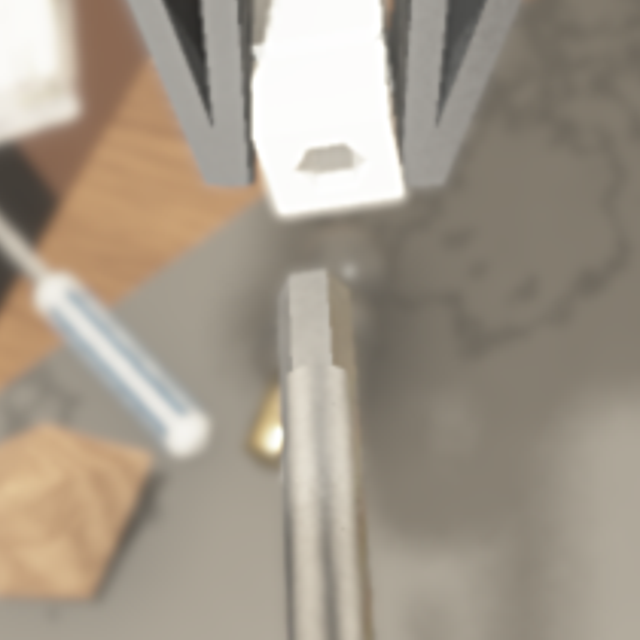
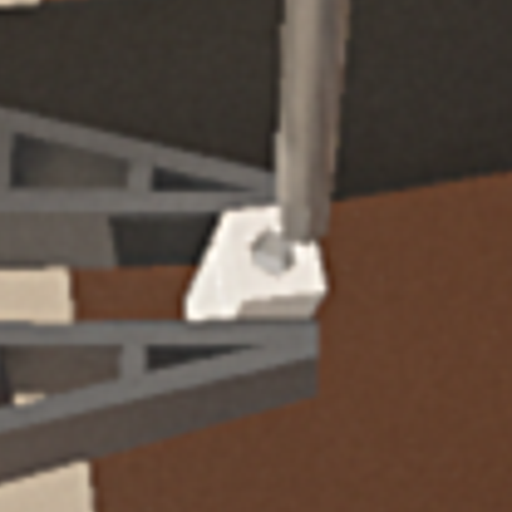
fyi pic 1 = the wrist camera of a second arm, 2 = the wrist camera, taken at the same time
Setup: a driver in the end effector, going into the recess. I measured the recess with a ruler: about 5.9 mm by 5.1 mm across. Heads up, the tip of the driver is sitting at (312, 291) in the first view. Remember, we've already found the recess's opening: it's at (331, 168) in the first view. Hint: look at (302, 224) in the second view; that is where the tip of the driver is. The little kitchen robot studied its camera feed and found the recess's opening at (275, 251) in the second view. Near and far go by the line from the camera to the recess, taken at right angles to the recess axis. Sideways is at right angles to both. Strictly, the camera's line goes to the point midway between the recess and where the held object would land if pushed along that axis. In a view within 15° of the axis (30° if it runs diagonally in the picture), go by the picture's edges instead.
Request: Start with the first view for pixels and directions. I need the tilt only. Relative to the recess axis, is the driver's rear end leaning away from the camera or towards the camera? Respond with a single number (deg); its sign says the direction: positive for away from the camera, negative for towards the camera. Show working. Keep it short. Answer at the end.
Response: If it were straight, the driver would be seen about 56° from end-on
It's seen about 45° from end-on
Its rear end leans 56 - 45 = 11° towards the camera, so its leading end points away from the camera
So: -11
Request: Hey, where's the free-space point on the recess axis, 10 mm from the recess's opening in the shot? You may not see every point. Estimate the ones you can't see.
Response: (336, 272)
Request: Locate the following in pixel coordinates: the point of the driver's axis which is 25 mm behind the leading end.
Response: (327, 565)
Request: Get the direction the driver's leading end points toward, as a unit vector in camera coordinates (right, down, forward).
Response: [-0.04, -0.81, 0.58]
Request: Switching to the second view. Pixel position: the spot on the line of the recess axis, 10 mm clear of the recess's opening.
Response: (294, 213)
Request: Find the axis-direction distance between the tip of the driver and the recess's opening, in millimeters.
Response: 11.2 mm
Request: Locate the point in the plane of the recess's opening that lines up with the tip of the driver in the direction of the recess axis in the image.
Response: (280, 267)
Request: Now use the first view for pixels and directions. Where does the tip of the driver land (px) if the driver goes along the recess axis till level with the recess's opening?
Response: (307, 173)
